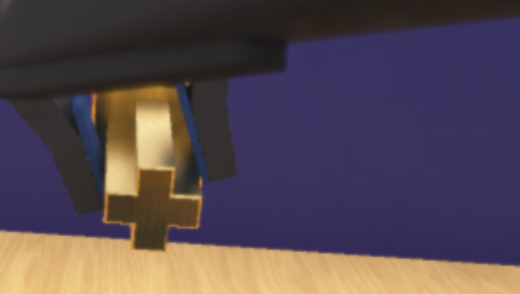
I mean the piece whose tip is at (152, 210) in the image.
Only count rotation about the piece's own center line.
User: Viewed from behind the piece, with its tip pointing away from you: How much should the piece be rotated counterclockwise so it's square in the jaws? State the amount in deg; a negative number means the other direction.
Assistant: -20
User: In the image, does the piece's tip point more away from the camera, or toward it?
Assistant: Toward
